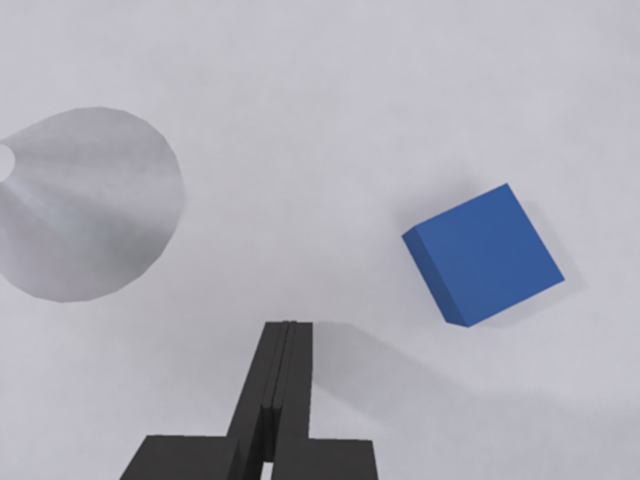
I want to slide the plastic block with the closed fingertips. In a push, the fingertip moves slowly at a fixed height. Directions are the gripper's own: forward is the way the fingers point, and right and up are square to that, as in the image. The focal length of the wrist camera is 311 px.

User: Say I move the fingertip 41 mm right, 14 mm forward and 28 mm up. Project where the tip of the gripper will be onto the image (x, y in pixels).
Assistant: (423, 240)

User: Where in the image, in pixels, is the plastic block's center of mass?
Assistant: (475, 255)

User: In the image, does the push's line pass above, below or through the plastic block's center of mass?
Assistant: Above it

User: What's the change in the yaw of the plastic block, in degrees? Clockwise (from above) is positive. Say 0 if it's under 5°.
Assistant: 26

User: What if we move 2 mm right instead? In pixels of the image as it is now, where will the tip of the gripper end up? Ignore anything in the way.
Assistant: (296, 343)

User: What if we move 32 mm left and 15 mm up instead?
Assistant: (178, 295)

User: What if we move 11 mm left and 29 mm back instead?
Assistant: (223, 421)
